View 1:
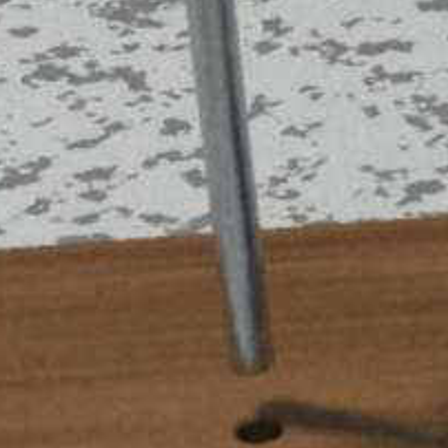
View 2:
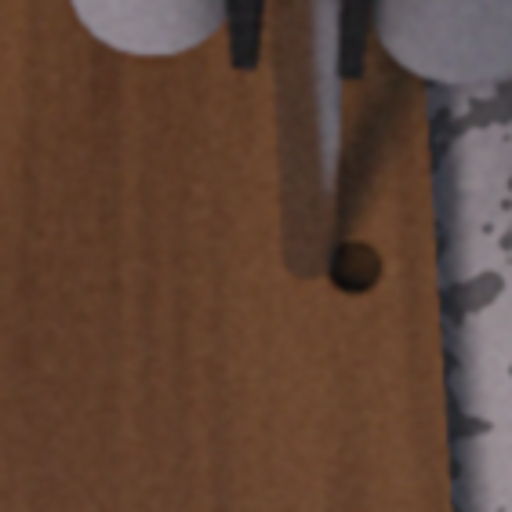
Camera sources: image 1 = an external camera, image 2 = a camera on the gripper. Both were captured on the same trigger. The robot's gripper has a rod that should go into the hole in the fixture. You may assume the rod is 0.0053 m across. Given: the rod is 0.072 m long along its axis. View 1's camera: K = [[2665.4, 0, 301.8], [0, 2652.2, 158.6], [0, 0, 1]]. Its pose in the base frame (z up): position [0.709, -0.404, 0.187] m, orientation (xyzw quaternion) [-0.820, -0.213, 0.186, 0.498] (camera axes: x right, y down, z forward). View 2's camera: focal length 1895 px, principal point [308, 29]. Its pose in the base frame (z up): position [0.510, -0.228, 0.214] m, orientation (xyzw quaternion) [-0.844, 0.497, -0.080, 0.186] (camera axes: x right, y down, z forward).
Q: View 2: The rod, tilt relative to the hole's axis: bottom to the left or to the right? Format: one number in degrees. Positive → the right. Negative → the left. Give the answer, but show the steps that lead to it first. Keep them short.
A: Bottom at [307, 253]
50 mm back along its center line: [307, 55]
If it were straight, that would be at [273, 60]
The difference has a component of 34.6 px to the right
At about 13.52 px/mm, that's 34.6 / 13.52 = 2.6 mm
Its rear end leans asin(2.6 / 50) = 3° that way, so its bottom points to the left
So: -3
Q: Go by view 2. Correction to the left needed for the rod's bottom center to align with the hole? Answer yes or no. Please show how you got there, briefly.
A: Bottom at [307, 253], hole at [354, 265]
Gap along the axis ≈ 6.0 mm
Pushed straight in, it lands at [310, 270]
Its miss has a component of 43.8 px to the left
Scale that way ≈ 9.9 px/mm
Offset = 43.8 / 9.9 = 4.4 mm
So: No
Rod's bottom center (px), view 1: [251, 363]
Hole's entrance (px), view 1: [259, 428]
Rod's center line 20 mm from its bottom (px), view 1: [234, 211]
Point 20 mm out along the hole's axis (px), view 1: [241, 274]
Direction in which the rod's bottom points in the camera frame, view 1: [0.09, 0.87, 0.48]
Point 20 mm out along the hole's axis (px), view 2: [348, 204]
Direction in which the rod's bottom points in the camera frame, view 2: [0.00, 0.40, 0.92]
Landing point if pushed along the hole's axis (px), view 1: [257, 408]
